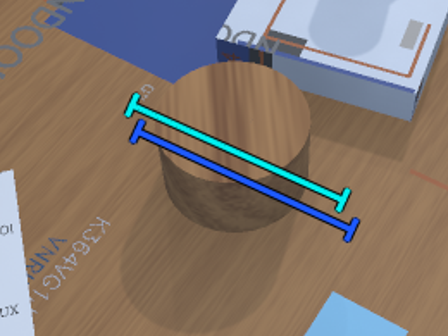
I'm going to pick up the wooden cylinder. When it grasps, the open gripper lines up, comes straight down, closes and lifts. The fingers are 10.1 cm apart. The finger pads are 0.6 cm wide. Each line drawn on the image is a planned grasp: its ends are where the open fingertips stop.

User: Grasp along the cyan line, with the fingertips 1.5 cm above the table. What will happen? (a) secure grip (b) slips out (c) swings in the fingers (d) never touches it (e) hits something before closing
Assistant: a
